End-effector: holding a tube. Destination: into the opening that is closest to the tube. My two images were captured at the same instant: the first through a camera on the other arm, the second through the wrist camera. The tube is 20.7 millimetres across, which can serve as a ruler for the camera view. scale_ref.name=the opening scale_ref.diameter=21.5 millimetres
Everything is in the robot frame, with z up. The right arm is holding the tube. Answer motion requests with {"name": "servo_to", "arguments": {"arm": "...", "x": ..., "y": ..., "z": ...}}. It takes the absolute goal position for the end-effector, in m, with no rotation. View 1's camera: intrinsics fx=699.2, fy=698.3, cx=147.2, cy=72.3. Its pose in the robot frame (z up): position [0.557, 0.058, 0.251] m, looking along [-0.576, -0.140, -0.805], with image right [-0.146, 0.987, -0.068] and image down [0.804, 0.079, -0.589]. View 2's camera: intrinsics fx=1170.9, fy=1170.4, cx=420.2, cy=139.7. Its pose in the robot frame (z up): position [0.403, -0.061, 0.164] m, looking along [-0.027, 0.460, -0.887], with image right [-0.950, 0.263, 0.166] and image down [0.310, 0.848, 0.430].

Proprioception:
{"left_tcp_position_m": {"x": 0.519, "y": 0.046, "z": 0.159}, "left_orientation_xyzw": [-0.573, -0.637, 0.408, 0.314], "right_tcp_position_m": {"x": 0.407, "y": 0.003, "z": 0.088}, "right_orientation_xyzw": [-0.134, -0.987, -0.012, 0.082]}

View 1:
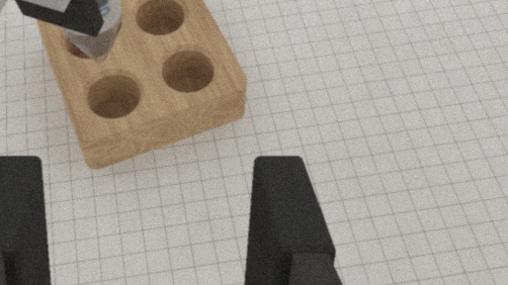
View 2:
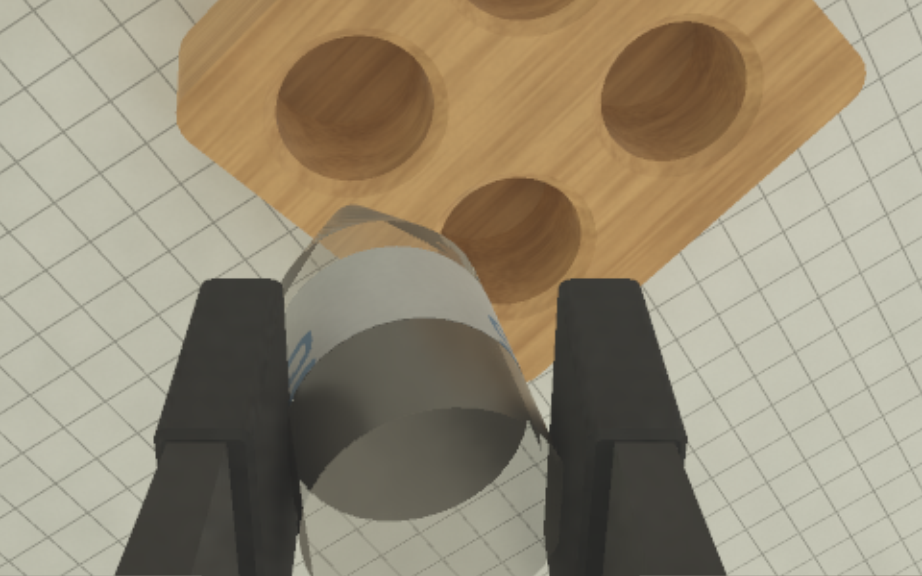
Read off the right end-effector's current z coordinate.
0.088

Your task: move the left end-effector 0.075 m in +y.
{"name": "servo_to", "arguments": {"arm": "left", "x": 0.519, "y": 0.121, "z": 0.159}}
